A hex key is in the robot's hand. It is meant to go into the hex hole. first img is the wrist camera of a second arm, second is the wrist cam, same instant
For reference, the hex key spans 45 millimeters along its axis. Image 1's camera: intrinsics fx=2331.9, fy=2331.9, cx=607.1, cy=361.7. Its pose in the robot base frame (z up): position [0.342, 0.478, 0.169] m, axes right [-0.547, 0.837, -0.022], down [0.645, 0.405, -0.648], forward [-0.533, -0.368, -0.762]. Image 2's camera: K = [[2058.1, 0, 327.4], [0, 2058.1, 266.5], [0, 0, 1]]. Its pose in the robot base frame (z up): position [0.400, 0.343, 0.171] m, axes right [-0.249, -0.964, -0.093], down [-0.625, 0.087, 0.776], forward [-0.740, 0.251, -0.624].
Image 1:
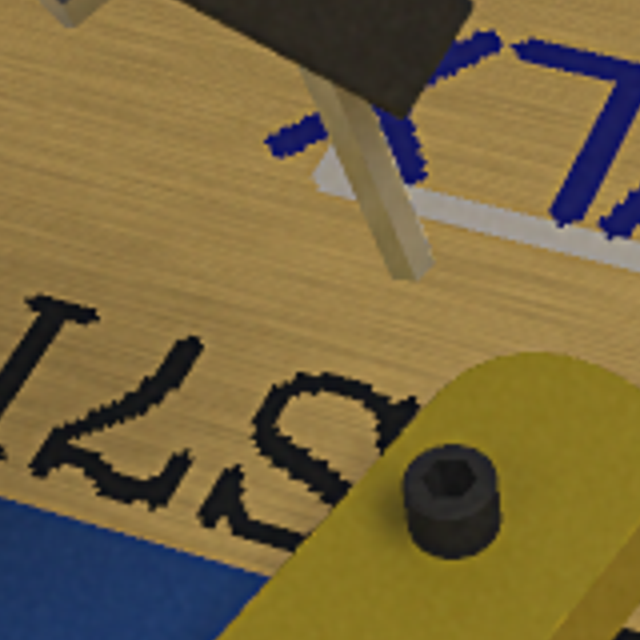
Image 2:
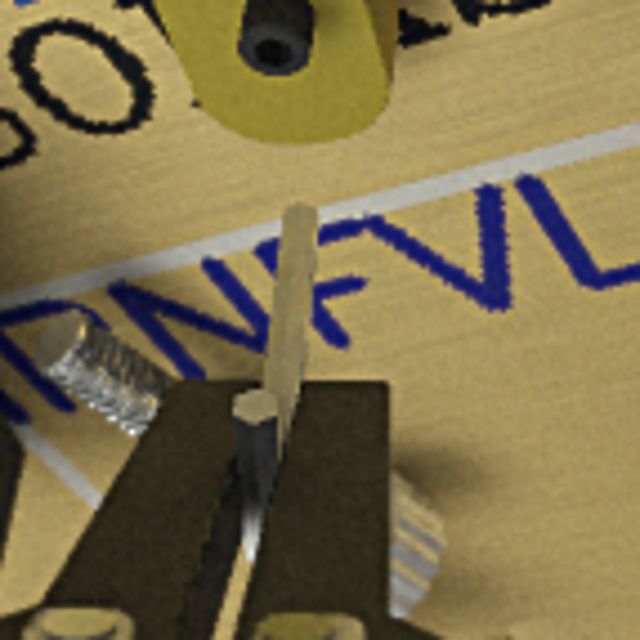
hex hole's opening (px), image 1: (449, 478)
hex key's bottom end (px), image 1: (411, 263)
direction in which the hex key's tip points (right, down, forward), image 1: [0.18, 0.55, 0.81]
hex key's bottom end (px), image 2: (301, 215)
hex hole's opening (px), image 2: (273, 53)
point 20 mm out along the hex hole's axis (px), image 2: (251, 195)
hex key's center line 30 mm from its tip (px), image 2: (278, 425)
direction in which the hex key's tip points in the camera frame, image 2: [0.06, -0.64, 0.76]
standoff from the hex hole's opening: 20.2 mm
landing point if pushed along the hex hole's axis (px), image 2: (320, 71)
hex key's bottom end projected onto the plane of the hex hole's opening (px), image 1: (432, 428)
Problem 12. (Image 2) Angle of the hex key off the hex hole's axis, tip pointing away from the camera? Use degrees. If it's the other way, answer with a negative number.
11.1
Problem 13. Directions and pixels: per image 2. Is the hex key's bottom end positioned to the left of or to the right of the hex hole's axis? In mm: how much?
right, 5.2 mm
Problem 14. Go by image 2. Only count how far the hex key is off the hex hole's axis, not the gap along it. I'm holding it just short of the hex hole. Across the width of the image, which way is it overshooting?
To the right.
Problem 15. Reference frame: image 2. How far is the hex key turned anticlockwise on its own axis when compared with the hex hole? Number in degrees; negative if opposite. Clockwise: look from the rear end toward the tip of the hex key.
-11.6
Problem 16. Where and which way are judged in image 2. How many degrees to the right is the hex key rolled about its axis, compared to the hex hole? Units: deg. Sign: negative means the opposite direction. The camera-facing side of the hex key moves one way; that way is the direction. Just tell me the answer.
11.6
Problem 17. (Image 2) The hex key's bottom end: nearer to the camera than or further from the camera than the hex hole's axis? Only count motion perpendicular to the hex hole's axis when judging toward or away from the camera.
further
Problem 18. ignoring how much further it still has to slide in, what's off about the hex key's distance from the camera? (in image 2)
it's too far
